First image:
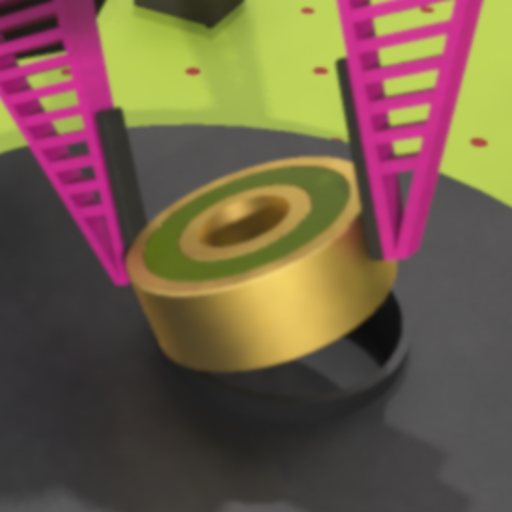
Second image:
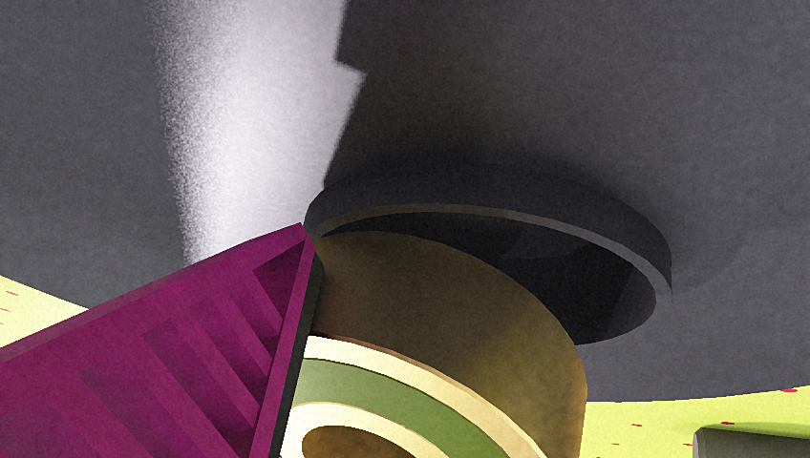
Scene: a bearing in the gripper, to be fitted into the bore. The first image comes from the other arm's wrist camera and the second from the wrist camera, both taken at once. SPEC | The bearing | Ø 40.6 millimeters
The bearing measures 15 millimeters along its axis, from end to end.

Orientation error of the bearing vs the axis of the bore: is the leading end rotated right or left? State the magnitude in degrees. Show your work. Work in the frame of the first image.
Leading end at (272, 295)
10 mm back along its center line: (252, 245)
If it were straight, that would be at (278, 248)
The difference has a component of 26.2 px left
At about 6.36 px/mm, that's 26.2 / 6.36 = 4.1 mm
Its rear end leans asin(4.1 / 10) = 24° that way, so its leading end points right
Answer: Right, 24°
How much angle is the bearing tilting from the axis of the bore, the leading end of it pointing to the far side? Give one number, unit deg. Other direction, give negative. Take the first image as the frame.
-9
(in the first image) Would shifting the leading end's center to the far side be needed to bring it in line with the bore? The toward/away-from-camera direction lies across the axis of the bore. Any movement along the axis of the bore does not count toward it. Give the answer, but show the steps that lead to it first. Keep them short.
The first image: leading end at (272, 295), bore at (281, 309)
The second image: leading end at (413, 365), bore at (474, 295)
Let g be the gap along the axis, d the offset away from the first image's camera, and s the offset to the right in the first image
s ≈ -1.7 mm
In the first image it looks 2.1 mm out along the axis: 0.74 g + 0.67 d = 2.1
In the second image it looks 9.4 mm out along the axis: 0.93 g - 0.23 d + 0.27 s = 9.4
Solving: g = 8.9 mm, d = -6.7 mm
Answer: Yes
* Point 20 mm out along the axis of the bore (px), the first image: (293, 219)
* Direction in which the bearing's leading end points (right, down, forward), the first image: [0.41, 0.81, 0.42]
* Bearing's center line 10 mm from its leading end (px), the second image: (384, 434)
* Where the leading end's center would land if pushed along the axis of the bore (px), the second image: (425, 296)
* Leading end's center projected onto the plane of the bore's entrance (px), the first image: (267, 334)
